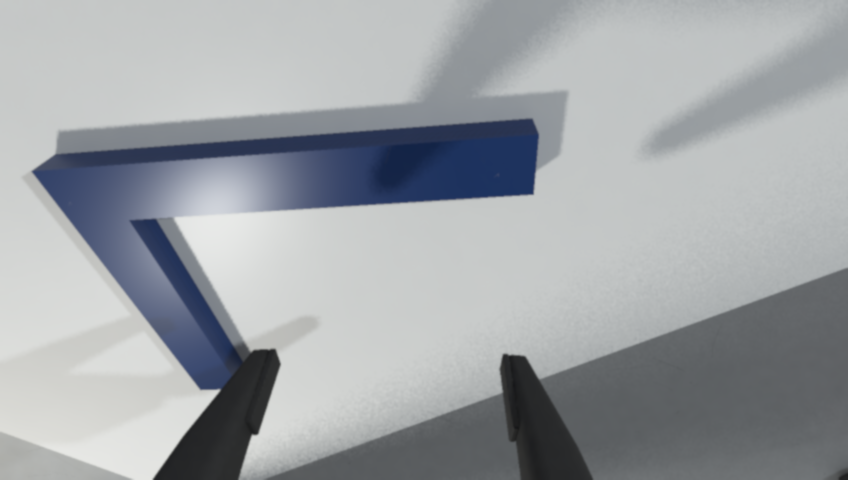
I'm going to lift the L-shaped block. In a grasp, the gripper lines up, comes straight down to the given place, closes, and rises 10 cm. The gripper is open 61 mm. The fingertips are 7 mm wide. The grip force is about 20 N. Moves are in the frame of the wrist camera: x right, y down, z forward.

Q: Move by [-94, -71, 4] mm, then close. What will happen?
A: The fingers miss it, and close on air.

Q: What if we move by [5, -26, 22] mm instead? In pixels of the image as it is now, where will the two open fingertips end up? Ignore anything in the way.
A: [316, 259] and [503, 263]

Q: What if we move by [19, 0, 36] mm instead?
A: [364, 328] and [535, 332]

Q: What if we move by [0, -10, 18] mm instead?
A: [297, 308] and [490, 312]
